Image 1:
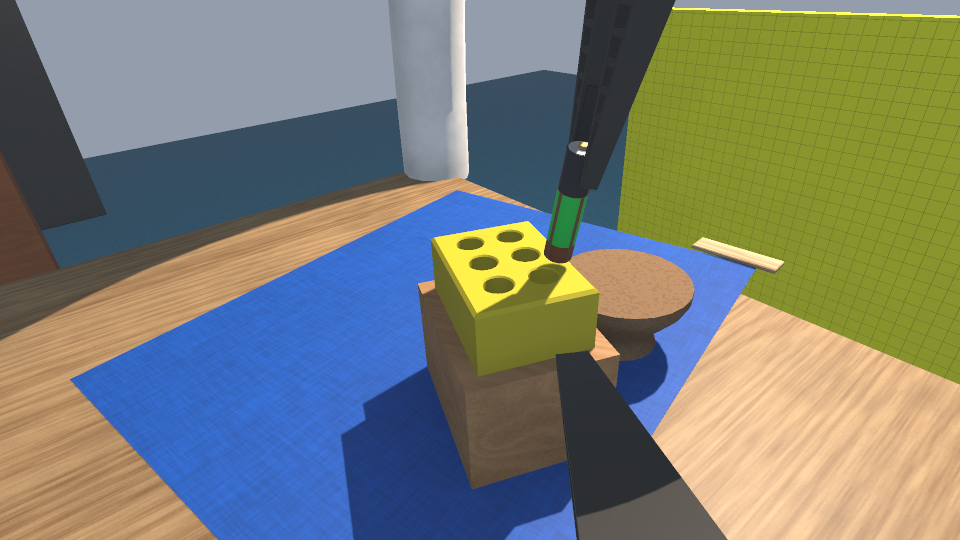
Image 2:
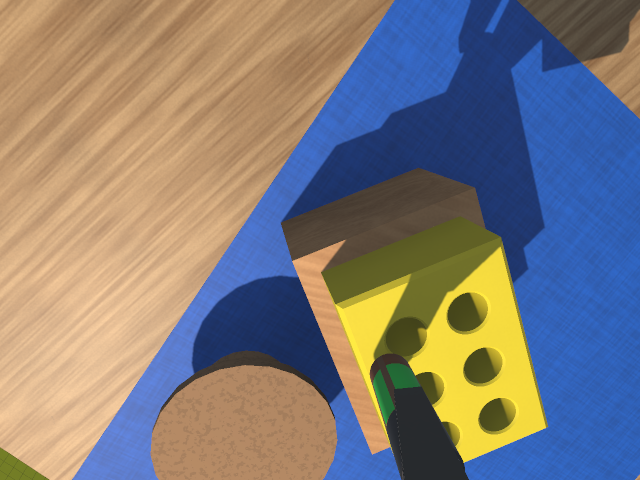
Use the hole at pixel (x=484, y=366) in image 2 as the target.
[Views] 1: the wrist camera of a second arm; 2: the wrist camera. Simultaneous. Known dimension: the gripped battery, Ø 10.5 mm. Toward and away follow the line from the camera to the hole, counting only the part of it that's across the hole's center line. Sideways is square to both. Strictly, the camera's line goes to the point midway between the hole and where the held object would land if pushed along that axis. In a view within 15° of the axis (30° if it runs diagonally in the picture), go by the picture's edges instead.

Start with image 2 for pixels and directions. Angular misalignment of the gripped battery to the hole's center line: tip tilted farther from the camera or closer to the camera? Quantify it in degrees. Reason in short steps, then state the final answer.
Tip at (390, 372)
10 mm back along its center line: (396, 388)
If it were straight, that would be at (402, 395)
The difference has a component of 8.1 px closer to the camera
At about 3.6 px/mm, that's 8.1 / 3.6 = 2.2 mm
Its back end leans asin(2.2 / 10) = 13° that way, so its tip points farther from the camera
=> 13° farther
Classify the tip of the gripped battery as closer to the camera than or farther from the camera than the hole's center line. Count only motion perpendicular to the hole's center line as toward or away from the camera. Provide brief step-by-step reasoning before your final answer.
Image 2: tip at (390, 372), hole at (484, 366)
Image 1: tip at (557, 255), hole at (482, 262)
Let g be the gap along the axis, d the offset away from image 2's camera, and s the offset to the right in image 2
s ≈ -20.9 mm
In image 2 it looks -13.2 mm out along the axis: 0.65 g + 0.75 d + 0.09 s = -13.2
In image 1 it looks 1.5 mm out along the axis: 0.87 g + 0.41 d - 0.26 s = 1.5
Solving: g = 4.4 mm, d = -18.9 mm
=> Closer
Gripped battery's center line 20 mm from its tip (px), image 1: (568, 210)
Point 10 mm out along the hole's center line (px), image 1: (481, 239)
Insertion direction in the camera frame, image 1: [0.04, 0.87, 0.50]
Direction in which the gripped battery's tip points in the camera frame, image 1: [-0.09, 0.75, 0.65]
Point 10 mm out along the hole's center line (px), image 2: (503, 387)
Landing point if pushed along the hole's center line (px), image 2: (385, 363)
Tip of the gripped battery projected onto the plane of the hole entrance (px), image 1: (557, 265)
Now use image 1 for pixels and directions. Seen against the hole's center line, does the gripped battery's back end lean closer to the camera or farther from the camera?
Closer
